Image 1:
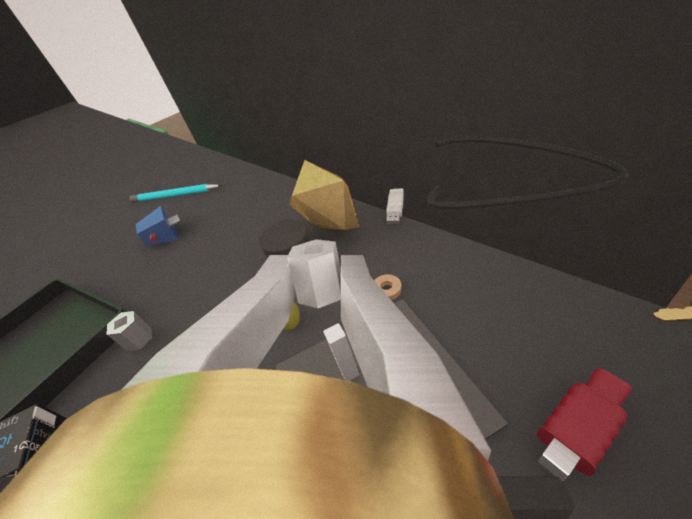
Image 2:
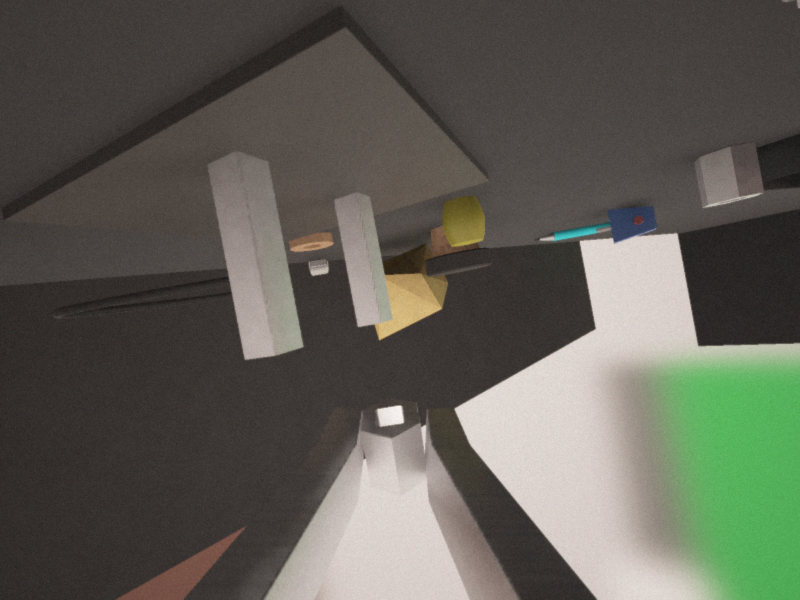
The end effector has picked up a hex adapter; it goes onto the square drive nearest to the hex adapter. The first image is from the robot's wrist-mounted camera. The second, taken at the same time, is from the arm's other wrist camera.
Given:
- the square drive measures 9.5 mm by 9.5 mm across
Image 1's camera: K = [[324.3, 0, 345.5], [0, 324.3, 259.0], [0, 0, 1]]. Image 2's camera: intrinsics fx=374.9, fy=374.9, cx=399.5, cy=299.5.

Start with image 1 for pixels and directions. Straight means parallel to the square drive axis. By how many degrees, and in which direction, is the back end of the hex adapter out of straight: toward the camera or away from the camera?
16°, away from the camera

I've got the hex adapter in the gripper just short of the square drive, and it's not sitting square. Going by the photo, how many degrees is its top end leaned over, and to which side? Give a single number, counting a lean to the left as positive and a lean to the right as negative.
-8°

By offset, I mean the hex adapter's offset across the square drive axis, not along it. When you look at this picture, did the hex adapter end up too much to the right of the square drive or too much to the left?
right

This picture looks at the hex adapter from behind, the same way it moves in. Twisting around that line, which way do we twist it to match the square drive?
Counterclockwise.
